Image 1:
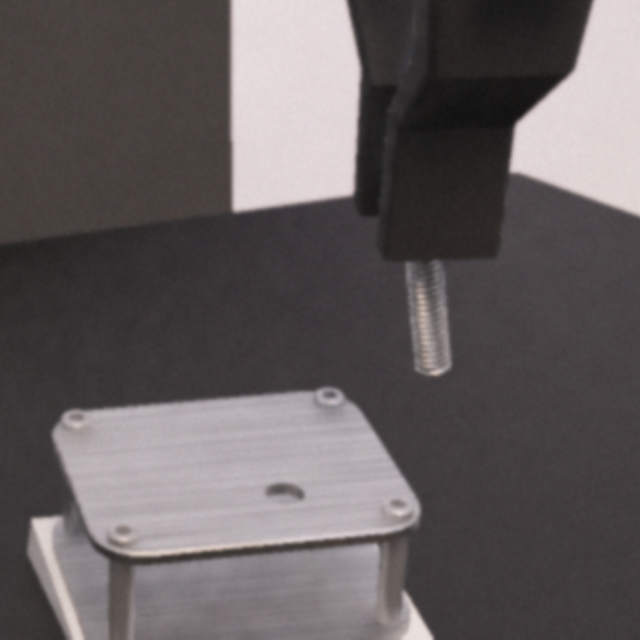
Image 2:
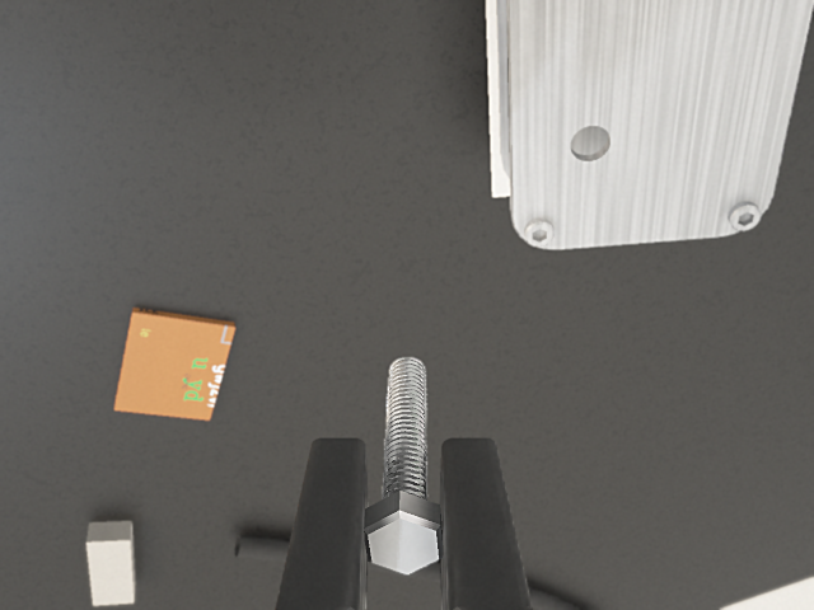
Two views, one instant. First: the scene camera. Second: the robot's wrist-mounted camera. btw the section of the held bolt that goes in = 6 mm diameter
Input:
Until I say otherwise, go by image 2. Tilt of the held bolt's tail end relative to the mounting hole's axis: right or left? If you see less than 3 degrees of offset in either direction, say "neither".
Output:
neither
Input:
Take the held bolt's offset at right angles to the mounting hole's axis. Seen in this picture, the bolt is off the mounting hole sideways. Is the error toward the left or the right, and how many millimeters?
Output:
Toward the left, 37 mm
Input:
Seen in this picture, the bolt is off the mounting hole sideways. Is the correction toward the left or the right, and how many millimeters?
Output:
Toward the right, 37 mm
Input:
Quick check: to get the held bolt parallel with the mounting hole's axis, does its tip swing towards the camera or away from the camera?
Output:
towards
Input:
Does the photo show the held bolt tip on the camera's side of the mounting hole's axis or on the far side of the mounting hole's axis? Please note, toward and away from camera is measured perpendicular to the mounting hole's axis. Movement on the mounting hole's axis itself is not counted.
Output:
far side
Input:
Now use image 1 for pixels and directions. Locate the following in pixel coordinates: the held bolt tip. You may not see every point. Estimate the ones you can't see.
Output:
[433, 366]
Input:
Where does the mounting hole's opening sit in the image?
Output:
[284, 493]
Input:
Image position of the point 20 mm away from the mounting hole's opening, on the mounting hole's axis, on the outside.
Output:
[290, 401]
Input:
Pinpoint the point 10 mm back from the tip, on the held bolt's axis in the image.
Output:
[428, 314]
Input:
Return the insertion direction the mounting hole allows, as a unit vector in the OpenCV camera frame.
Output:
[0.01, 0.91, 0.41]
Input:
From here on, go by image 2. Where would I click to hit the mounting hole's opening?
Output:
[590, 143]
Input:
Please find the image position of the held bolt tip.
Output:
[407, 371]
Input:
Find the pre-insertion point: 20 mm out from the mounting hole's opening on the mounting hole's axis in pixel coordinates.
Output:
[610, 199]
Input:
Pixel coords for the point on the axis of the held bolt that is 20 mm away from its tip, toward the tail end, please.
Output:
[405, 452]
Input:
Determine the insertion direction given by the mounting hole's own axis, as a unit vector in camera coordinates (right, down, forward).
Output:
[0.00, -0.64, 0.77]
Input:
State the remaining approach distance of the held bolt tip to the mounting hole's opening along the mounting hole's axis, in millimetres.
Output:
46 mm
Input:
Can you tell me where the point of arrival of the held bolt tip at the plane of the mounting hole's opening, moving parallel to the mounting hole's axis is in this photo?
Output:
[406, 213]
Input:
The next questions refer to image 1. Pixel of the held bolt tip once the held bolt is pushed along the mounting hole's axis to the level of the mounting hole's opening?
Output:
[411, 597]
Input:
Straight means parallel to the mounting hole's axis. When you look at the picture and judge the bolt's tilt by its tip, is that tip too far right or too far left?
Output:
The tip is too far right.
